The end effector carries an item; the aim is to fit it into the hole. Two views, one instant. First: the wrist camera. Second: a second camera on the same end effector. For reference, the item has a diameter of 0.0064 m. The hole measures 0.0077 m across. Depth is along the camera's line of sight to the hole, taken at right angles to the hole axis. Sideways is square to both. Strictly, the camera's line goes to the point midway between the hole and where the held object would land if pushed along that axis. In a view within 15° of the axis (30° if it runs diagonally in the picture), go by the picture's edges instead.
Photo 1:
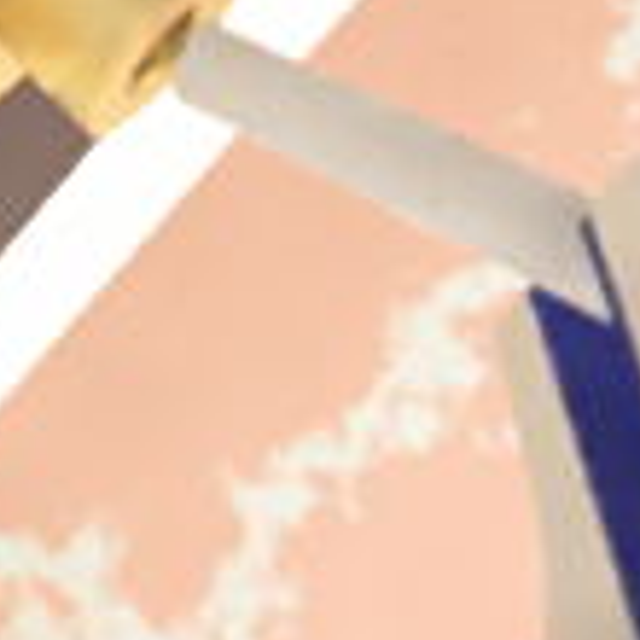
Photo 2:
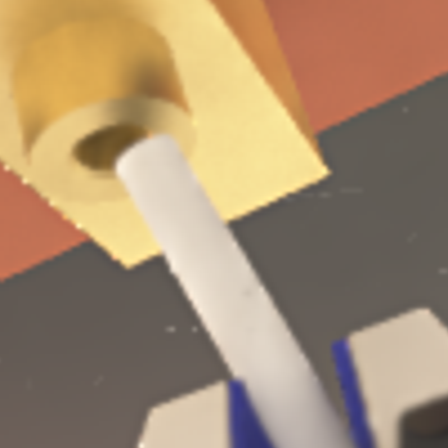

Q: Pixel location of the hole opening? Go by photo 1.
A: [169, 48]
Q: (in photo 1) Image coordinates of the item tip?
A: [192, 59]
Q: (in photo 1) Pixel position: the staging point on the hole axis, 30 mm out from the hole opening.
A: [535, 381]
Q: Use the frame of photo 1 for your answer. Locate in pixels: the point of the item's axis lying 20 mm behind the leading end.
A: [481, 199]
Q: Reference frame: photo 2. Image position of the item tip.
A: [145, 155]
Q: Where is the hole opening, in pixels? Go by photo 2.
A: [113, 152]
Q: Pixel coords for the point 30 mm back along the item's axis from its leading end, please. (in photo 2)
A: [301, 421]
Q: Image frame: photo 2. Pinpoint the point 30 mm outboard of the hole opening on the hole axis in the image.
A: [186, 424]
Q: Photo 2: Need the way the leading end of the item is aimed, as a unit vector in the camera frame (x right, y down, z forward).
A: [-0.47, -0.81, 0.34]
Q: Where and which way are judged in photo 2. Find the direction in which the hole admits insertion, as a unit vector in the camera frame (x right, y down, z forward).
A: [-0.24, -0.82, 0.52]
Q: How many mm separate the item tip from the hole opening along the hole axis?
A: 2.5 mm
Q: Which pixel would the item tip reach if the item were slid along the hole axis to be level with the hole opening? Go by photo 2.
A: [139, 135]
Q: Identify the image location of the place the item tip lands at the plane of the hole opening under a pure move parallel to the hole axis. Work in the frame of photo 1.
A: [165, 35]
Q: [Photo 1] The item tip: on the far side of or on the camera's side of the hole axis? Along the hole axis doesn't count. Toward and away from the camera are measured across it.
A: Camera's side
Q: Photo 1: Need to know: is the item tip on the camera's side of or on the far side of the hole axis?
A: Camera's side
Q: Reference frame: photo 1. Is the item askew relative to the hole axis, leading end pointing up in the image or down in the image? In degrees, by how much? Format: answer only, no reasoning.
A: Down, 16.6 deg
